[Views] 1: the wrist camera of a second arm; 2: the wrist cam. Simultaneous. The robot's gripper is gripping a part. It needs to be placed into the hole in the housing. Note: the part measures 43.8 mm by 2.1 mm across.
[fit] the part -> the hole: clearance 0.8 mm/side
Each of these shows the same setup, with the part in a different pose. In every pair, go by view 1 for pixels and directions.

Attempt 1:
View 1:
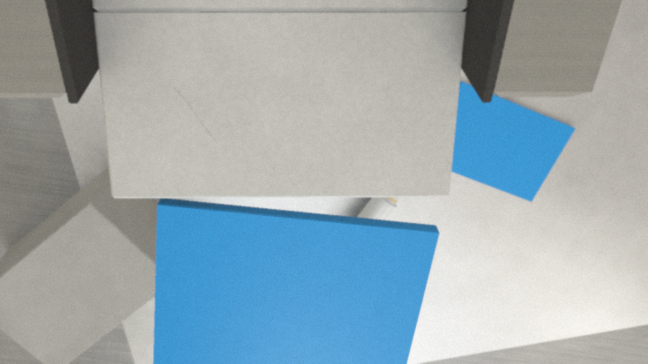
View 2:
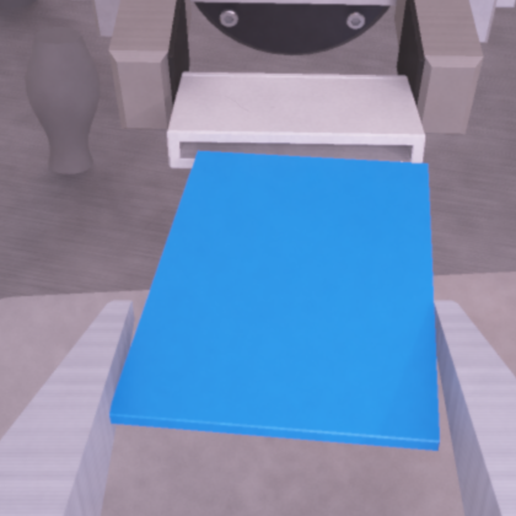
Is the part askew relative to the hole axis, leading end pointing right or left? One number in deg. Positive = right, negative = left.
6
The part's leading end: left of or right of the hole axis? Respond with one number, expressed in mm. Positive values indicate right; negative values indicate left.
2.9
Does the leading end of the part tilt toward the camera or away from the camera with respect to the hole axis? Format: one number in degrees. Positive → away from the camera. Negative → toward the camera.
-5
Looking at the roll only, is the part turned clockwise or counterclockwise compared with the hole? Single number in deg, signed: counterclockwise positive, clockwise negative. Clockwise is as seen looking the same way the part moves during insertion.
1
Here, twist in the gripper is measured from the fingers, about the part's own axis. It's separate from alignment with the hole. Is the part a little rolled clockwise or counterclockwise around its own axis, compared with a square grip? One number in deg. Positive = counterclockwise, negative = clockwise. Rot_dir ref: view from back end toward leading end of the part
0
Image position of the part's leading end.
[299, 214]
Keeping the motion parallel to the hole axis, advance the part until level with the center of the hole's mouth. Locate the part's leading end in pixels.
[299, 188]

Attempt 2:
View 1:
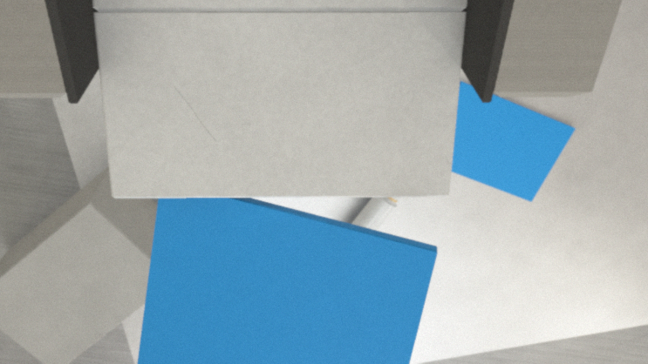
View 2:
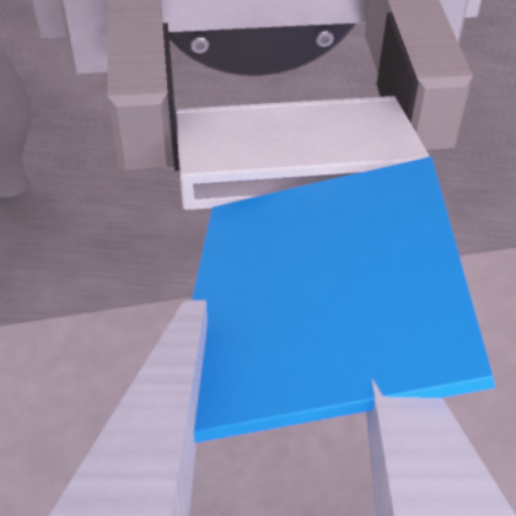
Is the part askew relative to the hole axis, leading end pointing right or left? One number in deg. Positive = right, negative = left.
10
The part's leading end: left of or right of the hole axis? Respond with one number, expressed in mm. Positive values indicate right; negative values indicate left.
2.0
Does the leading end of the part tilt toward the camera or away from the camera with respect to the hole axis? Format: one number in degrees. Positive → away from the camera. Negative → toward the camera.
4
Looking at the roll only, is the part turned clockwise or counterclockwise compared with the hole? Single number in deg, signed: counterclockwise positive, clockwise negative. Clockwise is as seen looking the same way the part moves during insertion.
15
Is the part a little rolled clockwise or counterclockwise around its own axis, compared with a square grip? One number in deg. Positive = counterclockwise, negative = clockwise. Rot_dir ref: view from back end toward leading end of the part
15
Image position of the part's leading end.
[293, 211]
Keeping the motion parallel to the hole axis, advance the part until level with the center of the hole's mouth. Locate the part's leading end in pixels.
[293, 190]

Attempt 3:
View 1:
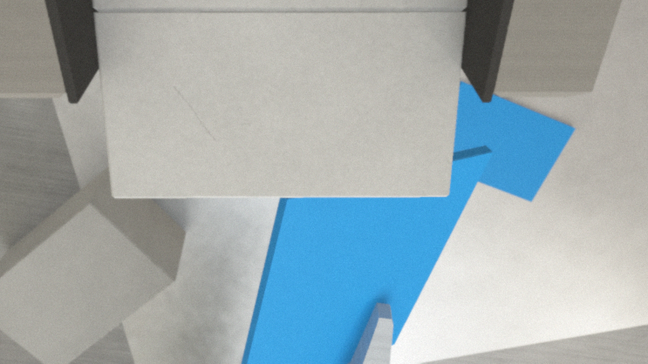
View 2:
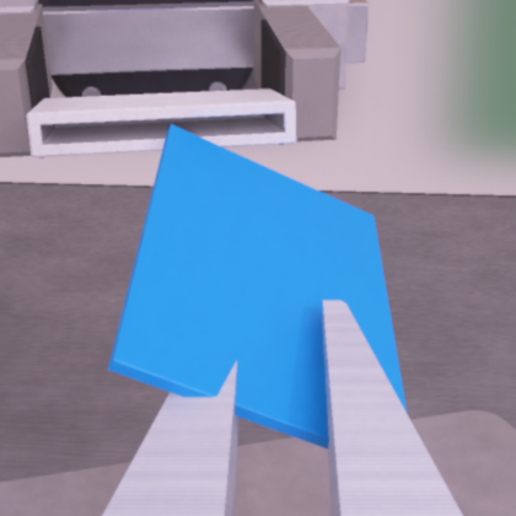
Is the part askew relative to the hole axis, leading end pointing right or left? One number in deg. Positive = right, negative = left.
12
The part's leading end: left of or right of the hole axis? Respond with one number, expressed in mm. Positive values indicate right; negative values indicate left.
18.7
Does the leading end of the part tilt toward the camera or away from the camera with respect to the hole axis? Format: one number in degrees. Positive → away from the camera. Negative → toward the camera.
-18
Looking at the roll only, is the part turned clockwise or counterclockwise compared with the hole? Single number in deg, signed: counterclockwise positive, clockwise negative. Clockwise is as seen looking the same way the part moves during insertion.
-27
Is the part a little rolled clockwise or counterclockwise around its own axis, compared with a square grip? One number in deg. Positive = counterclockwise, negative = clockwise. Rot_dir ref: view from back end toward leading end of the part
-27
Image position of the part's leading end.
[397, 168]
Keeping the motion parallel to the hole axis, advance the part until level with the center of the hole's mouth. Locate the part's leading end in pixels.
[397, 162]

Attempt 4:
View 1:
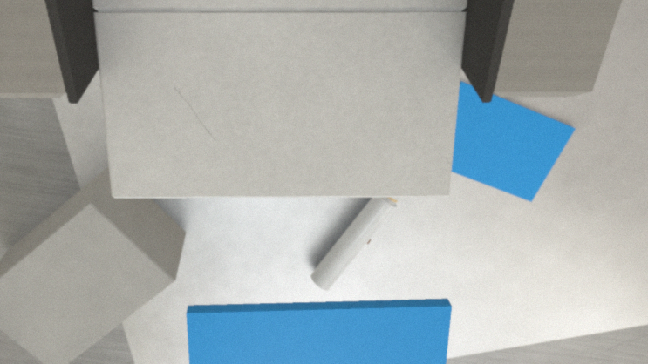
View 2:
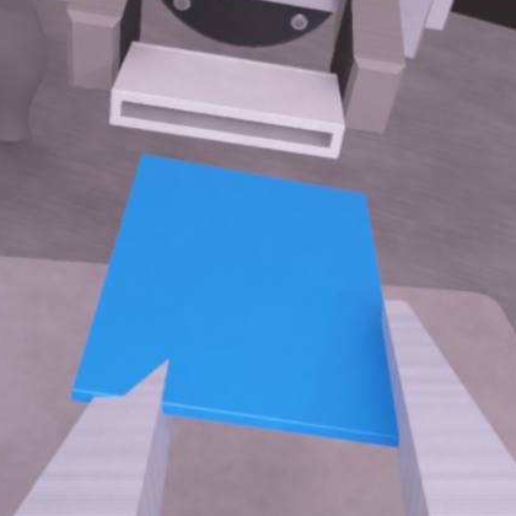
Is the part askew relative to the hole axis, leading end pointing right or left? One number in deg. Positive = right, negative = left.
0
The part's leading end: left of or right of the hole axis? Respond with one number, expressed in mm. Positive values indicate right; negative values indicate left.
6.4
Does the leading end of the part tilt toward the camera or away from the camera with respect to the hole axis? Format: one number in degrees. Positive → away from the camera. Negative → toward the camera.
0
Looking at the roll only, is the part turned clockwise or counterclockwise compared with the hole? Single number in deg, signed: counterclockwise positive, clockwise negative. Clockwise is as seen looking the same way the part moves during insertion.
-2
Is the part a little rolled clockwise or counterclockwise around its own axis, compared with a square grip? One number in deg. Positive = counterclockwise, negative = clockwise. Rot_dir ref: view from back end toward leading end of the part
-12
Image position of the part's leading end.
[319, 304]
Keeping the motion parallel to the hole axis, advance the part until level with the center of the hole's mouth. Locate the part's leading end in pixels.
[322, 186]

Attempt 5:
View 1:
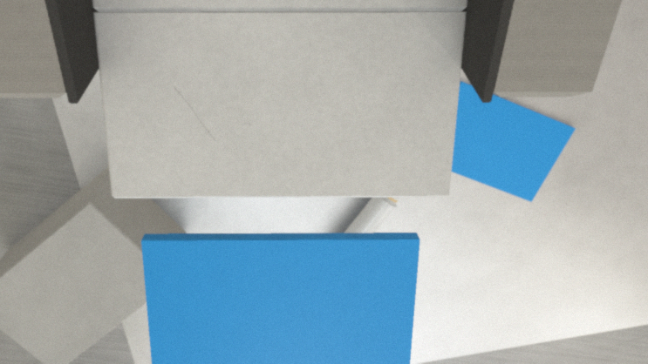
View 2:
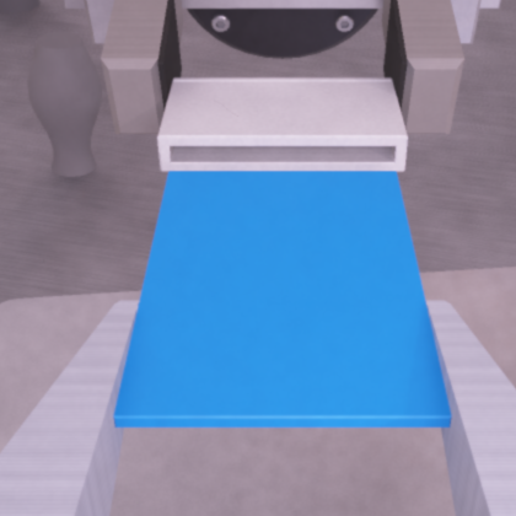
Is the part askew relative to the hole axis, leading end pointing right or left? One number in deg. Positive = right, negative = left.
0
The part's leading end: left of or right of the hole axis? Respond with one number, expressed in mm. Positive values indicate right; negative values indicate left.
0.0
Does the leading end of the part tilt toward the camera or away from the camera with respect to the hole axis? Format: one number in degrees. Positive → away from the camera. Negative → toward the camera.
0
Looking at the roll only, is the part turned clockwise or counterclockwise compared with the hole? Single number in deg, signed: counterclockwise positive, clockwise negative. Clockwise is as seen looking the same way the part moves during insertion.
0
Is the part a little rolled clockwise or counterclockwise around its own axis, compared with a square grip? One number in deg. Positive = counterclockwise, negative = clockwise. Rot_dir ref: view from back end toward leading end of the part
0
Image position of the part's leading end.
[280, 235]
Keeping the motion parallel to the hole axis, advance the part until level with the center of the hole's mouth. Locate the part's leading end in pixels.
[280, 187]
